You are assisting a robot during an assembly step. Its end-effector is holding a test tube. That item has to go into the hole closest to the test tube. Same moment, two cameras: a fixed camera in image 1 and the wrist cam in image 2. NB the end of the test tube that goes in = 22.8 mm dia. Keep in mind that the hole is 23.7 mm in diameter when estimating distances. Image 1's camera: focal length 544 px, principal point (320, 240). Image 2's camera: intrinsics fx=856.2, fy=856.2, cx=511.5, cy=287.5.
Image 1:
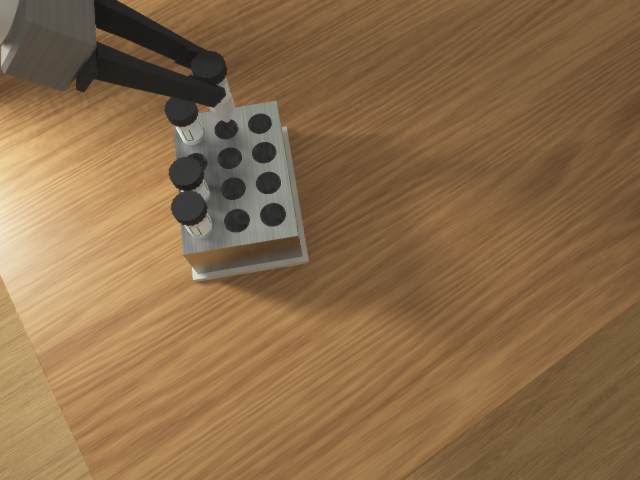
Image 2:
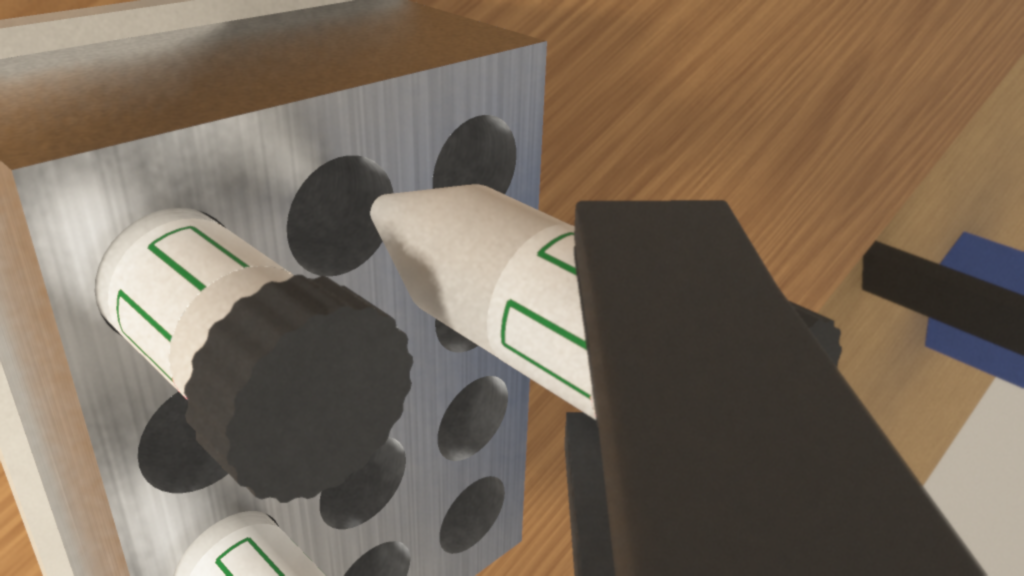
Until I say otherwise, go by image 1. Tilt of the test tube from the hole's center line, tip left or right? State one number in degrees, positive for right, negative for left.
0
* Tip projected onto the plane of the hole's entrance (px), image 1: (228, 125)
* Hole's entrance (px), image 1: (226, 129)
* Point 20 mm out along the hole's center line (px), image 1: (222, 117)
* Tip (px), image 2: (383, 209)

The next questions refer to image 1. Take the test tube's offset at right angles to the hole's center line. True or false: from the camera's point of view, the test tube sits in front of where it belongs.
False

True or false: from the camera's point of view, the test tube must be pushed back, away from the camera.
False
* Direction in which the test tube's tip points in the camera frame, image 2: [-0.70, -0.39, 0.60]
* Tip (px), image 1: (226, 119)
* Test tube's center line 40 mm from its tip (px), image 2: (546, 297)
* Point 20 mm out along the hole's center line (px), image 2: (411, 256)
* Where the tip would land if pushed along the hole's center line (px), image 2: (354, 193)
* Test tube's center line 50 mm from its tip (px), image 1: (215, 86)
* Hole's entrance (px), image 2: (343, 217)

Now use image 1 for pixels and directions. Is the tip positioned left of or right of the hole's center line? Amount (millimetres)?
Right, 3.5 mm

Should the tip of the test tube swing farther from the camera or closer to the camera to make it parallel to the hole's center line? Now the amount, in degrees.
0°
